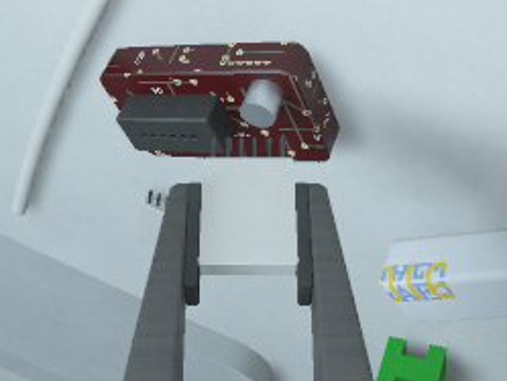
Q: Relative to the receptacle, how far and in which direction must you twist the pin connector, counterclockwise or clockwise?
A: Twist it 20° counterclockwise.
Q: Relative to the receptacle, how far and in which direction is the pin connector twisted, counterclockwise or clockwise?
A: It's twisted 20° clockwise.
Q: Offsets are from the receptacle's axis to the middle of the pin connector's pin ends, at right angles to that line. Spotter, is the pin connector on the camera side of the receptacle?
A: Yes
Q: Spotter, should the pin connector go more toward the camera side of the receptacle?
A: No
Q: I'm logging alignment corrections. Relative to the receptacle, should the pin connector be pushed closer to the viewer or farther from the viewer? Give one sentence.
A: It should be pushed farther from the viewer.
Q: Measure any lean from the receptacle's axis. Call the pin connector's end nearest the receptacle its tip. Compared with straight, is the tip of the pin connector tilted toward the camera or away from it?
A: The tip is tilted 13° away from the camera.
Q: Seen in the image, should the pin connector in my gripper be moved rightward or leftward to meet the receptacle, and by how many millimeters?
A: Leftward, 15 mm
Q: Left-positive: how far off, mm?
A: -15 mm
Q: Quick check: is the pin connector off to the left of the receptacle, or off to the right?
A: It's off to the right.
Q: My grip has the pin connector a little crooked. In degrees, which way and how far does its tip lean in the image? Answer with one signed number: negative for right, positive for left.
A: 16°
